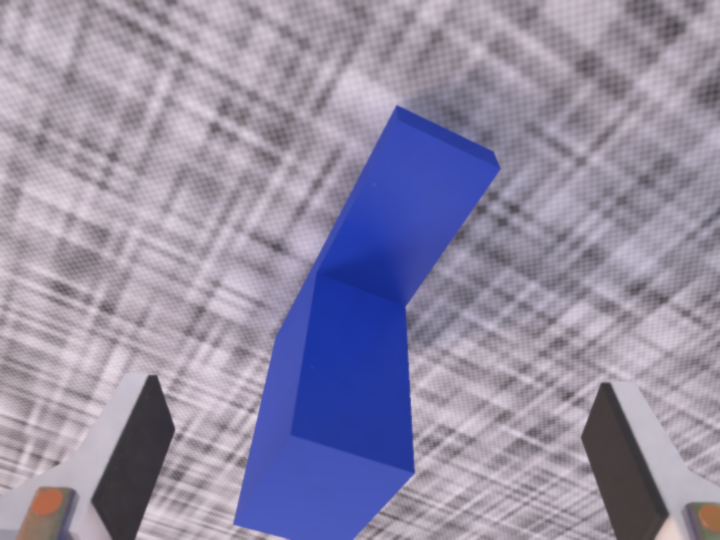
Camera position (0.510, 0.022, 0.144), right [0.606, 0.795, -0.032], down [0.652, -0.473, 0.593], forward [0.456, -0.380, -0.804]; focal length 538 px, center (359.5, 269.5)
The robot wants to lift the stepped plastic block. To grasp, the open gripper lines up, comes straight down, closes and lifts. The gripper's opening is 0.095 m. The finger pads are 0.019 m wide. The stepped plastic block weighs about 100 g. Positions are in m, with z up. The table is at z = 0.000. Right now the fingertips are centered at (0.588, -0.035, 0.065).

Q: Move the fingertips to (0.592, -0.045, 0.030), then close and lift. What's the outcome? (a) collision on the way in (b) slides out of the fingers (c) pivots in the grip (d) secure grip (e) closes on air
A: d

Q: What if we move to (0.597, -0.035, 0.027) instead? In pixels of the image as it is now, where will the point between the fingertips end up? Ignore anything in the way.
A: (396, 320)

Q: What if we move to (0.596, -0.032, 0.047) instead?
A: (407, 364)

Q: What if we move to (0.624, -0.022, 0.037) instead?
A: (488, 383)

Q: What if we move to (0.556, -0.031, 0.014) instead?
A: (319, 189)

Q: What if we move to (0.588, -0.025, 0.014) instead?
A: (404, 256)

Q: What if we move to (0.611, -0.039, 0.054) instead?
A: (419, 429)

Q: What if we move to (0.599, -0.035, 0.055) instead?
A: (403, 400)
